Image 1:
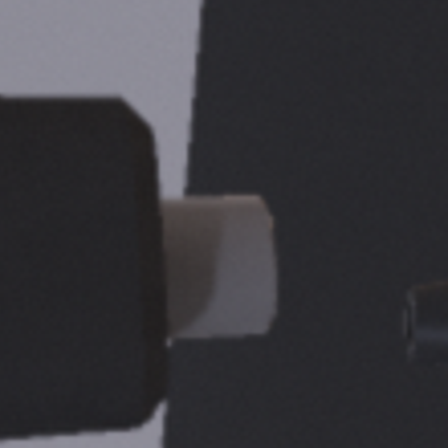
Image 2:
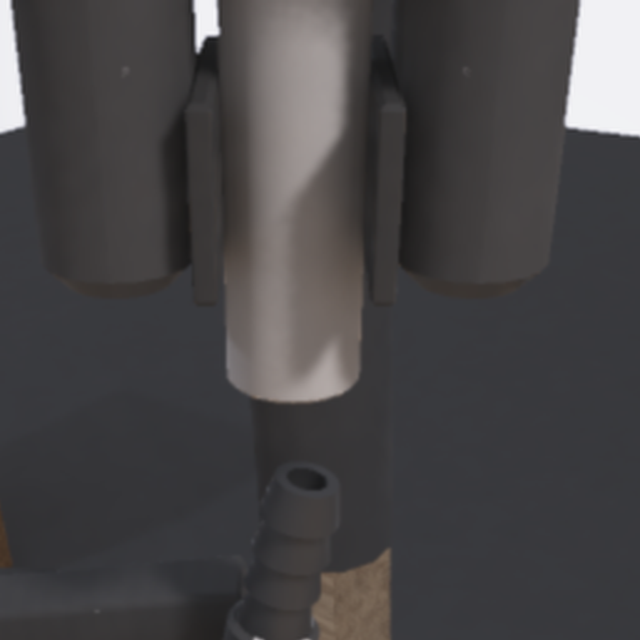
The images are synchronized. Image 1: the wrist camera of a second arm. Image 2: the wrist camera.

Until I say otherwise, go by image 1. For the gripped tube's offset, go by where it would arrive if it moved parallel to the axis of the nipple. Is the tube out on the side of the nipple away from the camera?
No
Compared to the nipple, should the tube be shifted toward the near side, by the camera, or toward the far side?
Toward the far side, 3.7 mm.
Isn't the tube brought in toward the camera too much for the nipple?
Yes
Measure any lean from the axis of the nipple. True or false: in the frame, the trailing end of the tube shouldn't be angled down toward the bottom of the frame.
True
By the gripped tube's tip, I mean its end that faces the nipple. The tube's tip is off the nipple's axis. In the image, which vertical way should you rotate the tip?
Down
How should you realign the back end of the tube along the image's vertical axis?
Tilt it up
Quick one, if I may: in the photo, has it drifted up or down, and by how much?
Up, 5.1 mm
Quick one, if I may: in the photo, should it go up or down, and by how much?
Down, 5.1 mm
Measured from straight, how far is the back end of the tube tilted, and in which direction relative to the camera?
11°, toward the camera
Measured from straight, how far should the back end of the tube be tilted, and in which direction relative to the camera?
11°, away from the camera
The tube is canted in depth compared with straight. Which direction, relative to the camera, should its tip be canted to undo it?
Toward the camera
